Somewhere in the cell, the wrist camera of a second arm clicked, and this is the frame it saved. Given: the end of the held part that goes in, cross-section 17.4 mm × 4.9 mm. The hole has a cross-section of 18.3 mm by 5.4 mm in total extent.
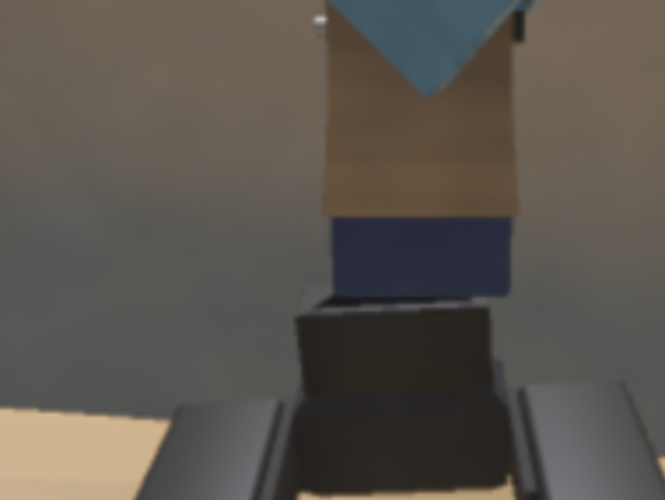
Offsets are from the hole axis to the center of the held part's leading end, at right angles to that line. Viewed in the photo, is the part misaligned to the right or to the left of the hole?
Right

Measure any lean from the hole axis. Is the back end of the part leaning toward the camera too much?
No

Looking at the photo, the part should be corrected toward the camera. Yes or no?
No

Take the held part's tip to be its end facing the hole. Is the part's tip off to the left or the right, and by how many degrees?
The left, 3°

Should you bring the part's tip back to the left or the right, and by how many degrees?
The right, 3°
